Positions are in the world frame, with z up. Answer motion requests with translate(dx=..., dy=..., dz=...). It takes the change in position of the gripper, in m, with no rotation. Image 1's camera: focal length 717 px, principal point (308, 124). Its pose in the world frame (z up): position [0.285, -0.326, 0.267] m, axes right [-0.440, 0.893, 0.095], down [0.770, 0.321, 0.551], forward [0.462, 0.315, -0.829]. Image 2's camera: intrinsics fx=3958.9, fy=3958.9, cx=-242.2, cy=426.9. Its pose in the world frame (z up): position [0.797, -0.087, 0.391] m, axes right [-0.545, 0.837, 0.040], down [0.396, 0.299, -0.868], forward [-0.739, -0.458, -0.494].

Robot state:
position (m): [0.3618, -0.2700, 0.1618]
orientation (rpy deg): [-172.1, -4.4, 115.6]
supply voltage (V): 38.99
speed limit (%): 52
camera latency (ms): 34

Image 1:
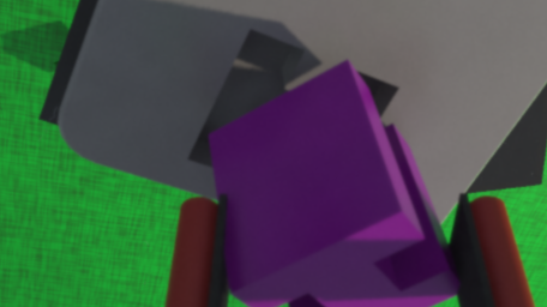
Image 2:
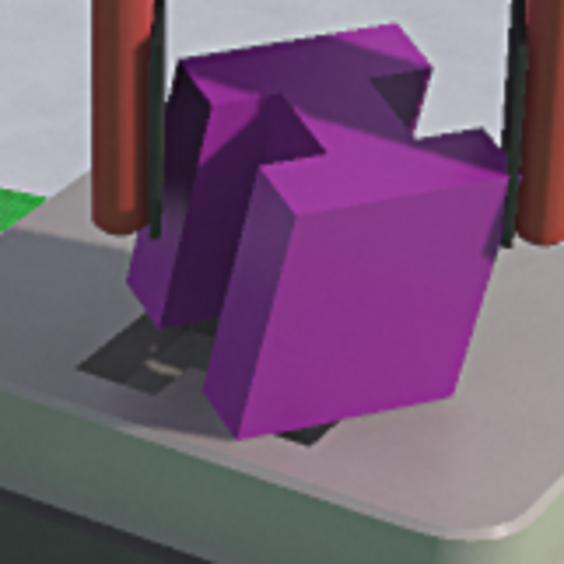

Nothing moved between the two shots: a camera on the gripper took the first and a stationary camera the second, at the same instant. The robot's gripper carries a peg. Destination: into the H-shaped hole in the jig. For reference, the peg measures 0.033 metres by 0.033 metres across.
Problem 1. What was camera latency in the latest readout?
34 ms
